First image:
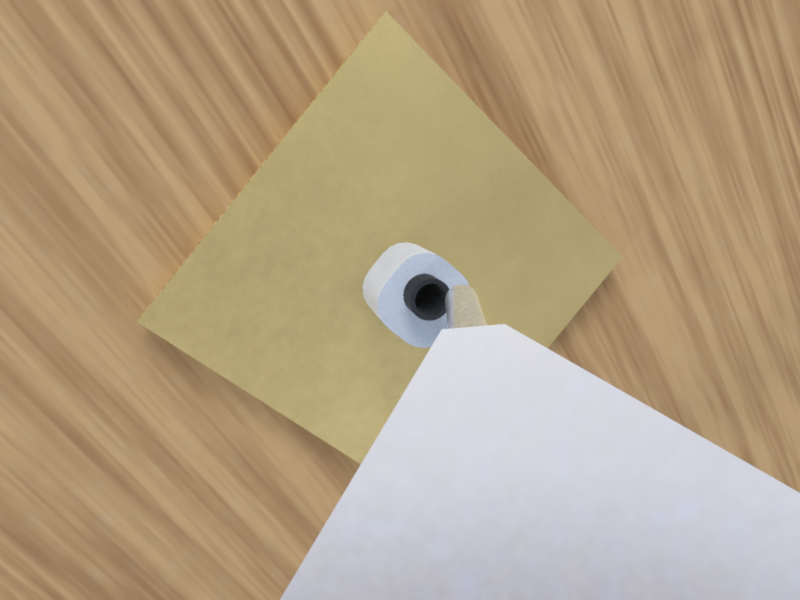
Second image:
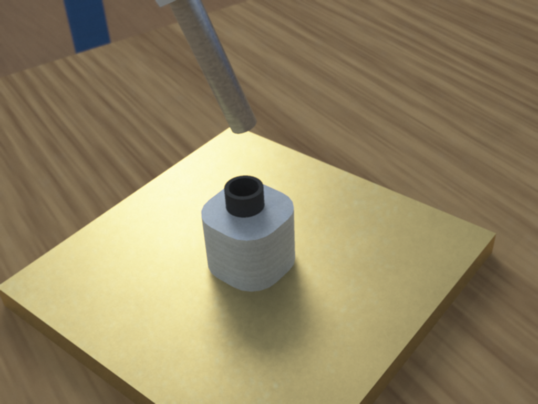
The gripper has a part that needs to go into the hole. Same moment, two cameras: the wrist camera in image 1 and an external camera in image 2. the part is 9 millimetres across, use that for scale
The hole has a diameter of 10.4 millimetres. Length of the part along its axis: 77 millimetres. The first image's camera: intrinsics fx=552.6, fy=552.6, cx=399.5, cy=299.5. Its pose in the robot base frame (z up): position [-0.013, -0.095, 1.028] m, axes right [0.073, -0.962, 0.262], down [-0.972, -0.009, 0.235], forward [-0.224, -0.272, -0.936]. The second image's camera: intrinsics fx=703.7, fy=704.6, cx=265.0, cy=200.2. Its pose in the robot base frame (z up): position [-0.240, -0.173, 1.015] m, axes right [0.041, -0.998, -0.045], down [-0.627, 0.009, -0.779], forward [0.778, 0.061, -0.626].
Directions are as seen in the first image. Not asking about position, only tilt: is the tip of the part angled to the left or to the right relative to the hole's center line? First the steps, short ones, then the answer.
Tip at [461, 300]
20 mm back along its center line: [466, 322]
If it were straight, that would be at [491, 319]
The difference has a component of 24.1 px to the left
At about 3.88 px/mm, that's 24.1 / 3.88 = 6.2 mm
Its rear end leans asin(6.2 / 20) = 18° that way, so its tip points to the right
Final answer: right
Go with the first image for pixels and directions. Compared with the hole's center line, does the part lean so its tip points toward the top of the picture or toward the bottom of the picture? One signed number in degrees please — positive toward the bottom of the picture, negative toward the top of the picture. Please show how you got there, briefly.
Tip at [461, 300]
20 mm back along its center line: [466, 322]
If it were straight, that would be at [491, 319]
The difference has a component of 1.7 px toward the bottom of the picture
At about 4.0 px/mm, that's 1.7 / 4.0 = 0.4 mm
Its rear end leans asin(0.4 / 20) = 1° that way, so its tip points toward the top of the picture
Final answer: -1
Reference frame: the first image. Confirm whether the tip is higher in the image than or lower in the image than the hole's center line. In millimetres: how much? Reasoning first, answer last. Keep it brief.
Tip at [461, 300], hole at [431, 299]
Gap along the axis ≈ 21.6 mm
Pushed straight in, it lands at [435, 284]
Its miss has a component of 15.6 px toward the top of the picture
Scale that way ≈ 3.12 px/mm
Offset = 15.6 / 3.12 = 5.0 mm
Final answer: higher, 5.0 mm
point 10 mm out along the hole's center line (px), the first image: [441, 307]
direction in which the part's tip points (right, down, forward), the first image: [0.05, -0.26, 0.96]
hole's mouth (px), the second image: [243, 187]
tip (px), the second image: [243, 125]
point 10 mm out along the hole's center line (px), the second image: [241, 163]
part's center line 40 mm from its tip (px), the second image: [193, 19]
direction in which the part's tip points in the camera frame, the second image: [0.35, 0.71, 0.61]
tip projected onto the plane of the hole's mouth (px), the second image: [248, 178]
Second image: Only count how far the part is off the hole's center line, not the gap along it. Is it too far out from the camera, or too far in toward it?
Too far out from the camera, 4.9 mm.
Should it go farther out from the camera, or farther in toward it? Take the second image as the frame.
Farther in toward the camera, 4.9 mm.
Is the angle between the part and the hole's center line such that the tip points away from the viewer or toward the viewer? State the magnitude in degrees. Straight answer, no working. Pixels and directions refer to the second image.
away, 1°
